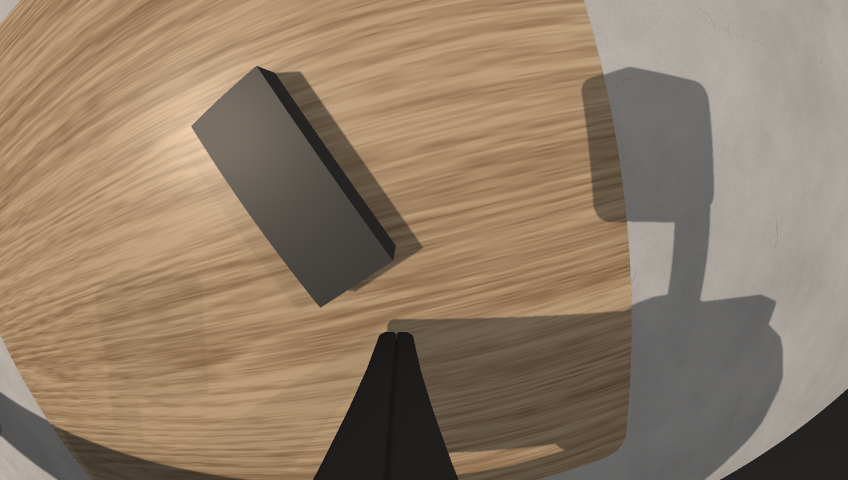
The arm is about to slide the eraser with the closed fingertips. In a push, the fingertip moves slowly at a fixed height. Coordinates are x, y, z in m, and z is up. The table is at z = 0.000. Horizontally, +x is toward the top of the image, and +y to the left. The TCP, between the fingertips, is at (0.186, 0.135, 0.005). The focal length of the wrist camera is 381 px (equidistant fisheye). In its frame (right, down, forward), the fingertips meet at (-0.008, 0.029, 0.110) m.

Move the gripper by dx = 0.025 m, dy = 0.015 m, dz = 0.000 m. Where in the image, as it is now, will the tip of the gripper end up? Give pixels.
(340, 257)

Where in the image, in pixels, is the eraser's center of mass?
(293, 186)

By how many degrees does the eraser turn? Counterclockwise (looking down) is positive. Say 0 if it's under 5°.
0

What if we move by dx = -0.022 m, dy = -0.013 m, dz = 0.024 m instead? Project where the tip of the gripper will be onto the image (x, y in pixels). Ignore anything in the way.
(443, 446)

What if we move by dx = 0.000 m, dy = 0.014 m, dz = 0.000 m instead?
(349, 336)
